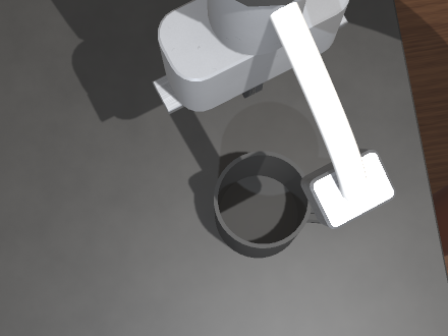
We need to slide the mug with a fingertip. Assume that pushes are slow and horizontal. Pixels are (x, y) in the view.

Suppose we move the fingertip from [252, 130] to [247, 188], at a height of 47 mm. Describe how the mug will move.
It slides, and turns counterclockwise by about 25° (seen from above).
